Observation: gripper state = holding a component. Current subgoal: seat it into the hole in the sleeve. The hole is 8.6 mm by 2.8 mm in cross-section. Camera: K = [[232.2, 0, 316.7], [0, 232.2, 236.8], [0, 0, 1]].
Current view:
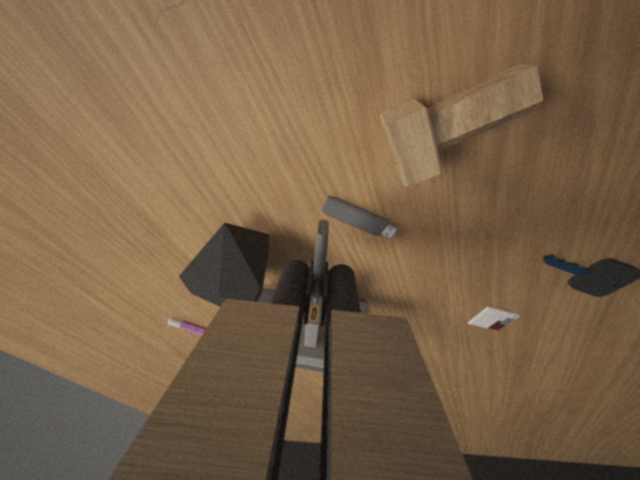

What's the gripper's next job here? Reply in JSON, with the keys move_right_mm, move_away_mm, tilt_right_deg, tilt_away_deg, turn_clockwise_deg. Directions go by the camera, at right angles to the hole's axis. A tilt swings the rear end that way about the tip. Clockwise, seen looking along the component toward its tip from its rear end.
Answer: {"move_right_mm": -0.4, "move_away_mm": 0.4, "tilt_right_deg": 0, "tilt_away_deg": 0, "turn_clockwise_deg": 3}
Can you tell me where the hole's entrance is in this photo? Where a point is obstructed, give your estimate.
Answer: (314, 313)
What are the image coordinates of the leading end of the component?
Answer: (316, 297)
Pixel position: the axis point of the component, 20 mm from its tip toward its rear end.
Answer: (319, 270)
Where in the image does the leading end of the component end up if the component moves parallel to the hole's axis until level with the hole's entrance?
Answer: (314, 314)
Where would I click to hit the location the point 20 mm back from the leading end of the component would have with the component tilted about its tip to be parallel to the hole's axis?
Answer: (319, 270)
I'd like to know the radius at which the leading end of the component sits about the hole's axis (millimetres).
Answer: 0.6
